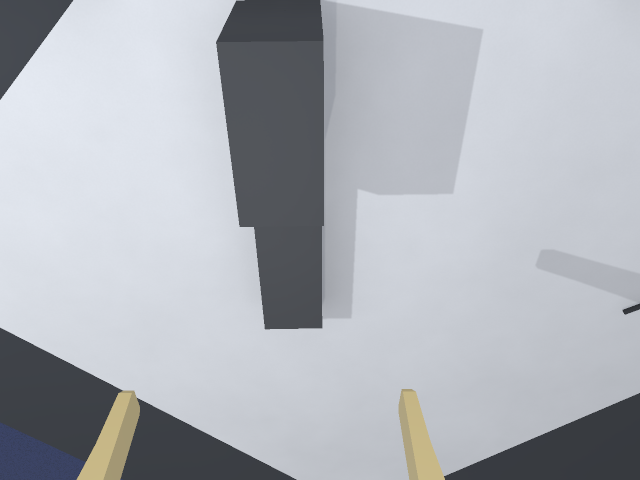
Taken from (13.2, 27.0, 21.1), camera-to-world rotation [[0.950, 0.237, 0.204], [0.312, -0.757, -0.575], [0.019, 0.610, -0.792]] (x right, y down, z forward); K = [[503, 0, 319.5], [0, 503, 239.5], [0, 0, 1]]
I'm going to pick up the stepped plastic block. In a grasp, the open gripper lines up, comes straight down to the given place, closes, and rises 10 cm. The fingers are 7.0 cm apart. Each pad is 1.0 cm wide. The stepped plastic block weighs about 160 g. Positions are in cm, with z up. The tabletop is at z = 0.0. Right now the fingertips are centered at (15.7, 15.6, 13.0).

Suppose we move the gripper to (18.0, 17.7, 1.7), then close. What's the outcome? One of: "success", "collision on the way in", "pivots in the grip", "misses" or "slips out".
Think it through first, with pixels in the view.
Open fingertips: (267, 153) and (429, 154)
Their height above the table: 1.7 cm
Way in: a finger hits the stepped plastic block at (262, 210).
Answer: collision on the way in
